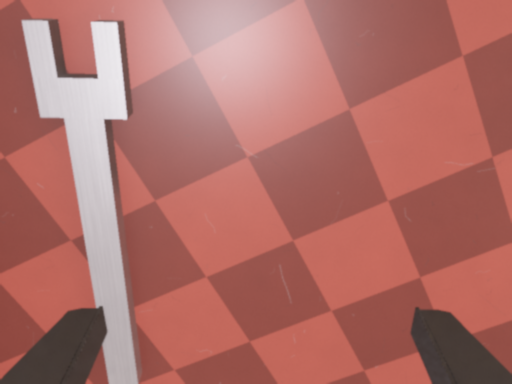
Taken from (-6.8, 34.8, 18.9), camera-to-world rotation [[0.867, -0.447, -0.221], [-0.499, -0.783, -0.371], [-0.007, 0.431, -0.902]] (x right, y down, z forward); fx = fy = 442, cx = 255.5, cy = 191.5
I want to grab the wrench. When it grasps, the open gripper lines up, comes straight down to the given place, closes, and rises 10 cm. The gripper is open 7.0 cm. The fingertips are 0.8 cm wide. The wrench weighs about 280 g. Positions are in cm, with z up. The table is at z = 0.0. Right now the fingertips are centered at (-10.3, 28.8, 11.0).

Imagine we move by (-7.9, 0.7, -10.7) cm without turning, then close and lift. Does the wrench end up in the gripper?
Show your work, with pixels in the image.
Open fingertips: (36, 217) and (182, 218)
Their height above the table: 0.3 cm
Way in: clear.
The fingers overlap it by 0.6 cm from their tips.
Width at the pads: 1.6 cm
Once gripped, the pads press on it head-on.
Weight: about 280 g
Center of mass: (103, 220), 0.1 cm horizontally from the middle of where it's gripped
The pads can hold that.
Answer: Yes
